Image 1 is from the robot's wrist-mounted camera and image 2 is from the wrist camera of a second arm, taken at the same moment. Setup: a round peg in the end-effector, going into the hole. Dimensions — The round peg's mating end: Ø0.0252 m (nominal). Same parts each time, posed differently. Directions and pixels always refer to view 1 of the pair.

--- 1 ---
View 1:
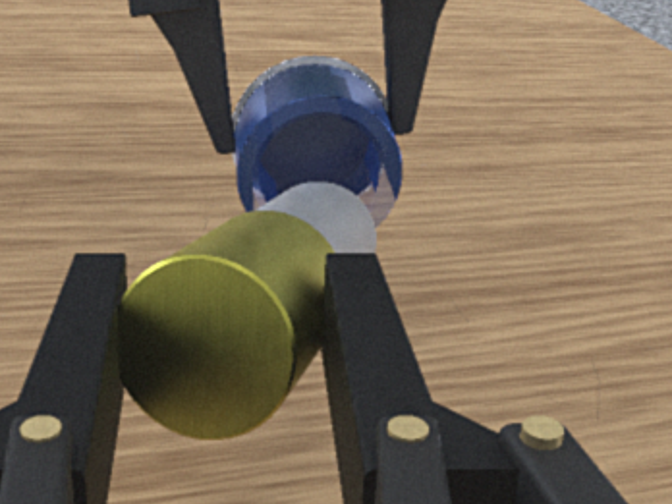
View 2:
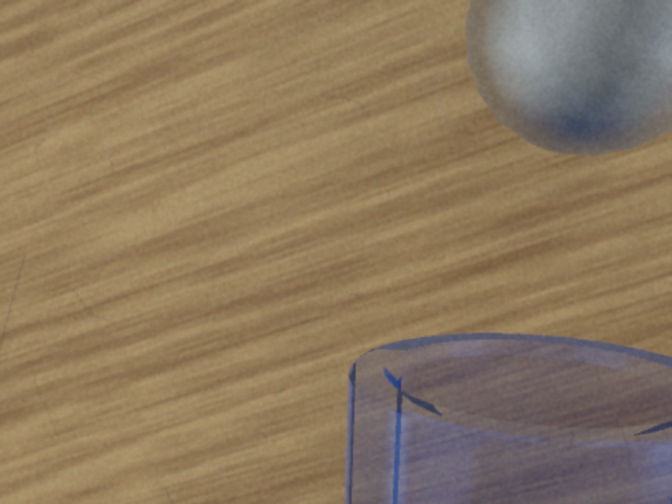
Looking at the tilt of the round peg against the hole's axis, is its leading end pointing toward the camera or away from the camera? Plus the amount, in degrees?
17° away
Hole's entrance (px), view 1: [319, 176]
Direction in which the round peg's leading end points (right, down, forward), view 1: [0.27, -0.23, 0.94]
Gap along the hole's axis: 24.4 mm

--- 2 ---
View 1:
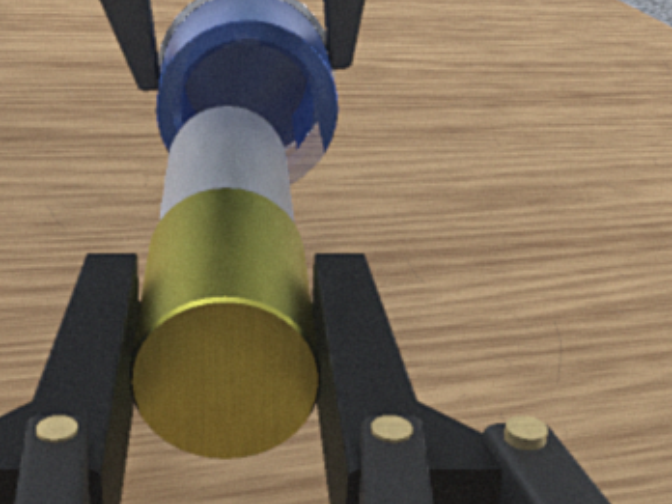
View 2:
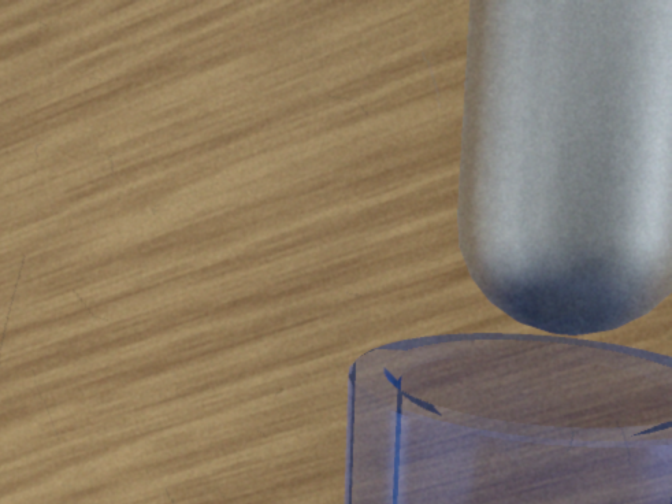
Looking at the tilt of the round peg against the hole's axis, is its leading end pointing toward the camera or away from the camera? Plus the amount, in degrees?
0°
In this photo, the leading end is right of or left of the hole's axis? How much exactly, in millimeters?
4.5 mm left
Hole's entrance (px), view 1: [247, 112]
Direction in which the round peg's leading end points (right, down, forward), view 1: [0.00, -0.47, 0.89]
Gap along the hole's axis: 3.6 mm

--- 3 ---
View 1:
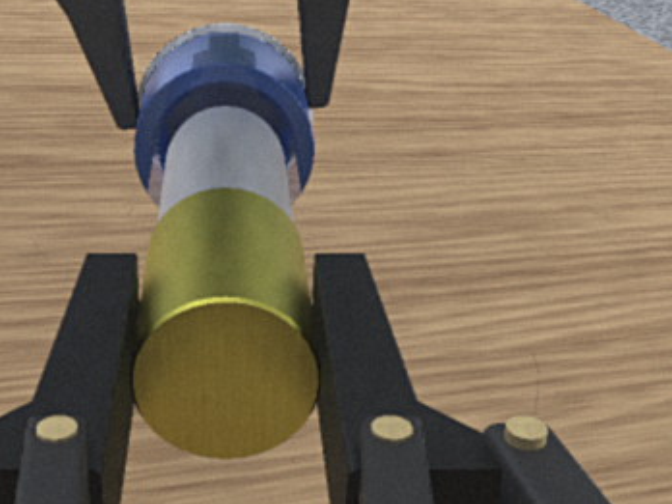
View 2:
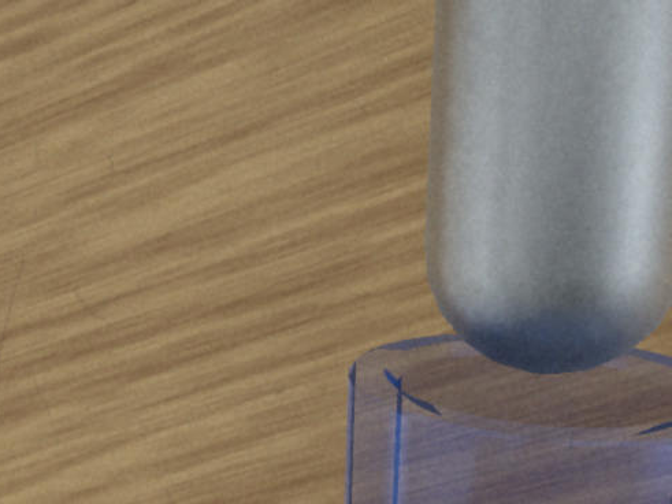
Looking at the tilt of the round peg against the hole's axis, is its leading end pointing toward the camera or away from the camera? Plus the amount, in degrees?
0°
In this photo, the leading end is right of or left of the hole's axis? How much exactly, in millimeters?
0.2 mm right
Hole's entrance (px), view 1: [224, 152]
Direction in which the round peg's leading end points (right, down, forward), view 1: [0.00, -0.47, 0.89]
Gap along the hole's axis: 1.6 mm

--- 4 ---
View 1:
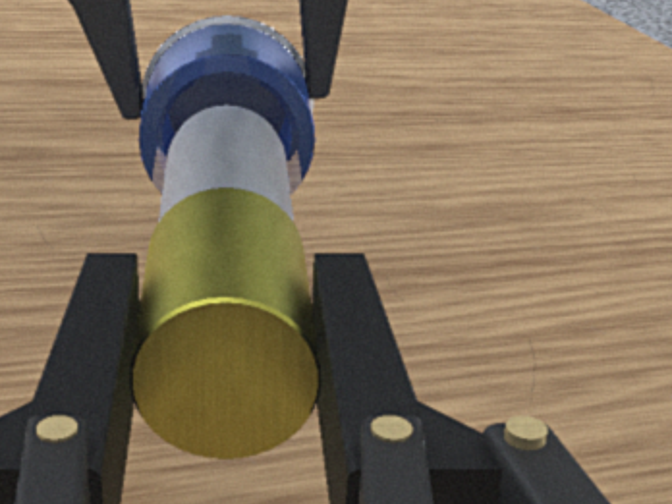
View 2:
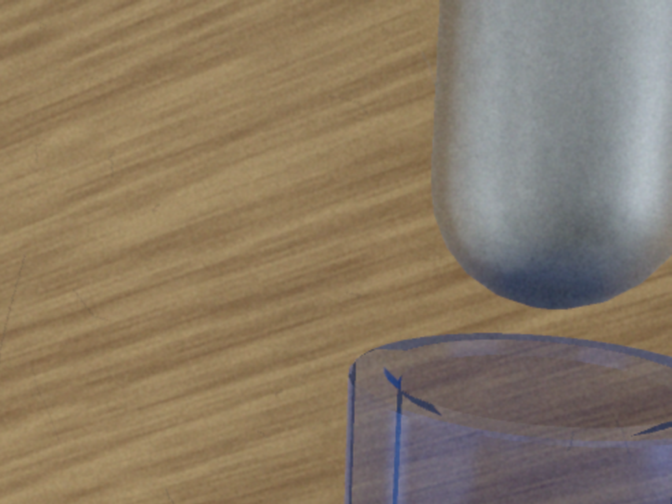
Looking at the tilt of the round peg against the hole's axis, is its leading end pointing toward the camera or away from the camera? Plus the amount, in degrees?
0°
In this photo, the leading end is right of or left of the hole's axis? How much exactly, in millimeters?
0.1 mm left
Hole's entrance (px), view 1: [226, 141]
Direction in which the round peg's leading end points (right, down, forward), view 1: [0.00, -0.47, 0.88]
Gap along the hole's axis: 8.3 mm
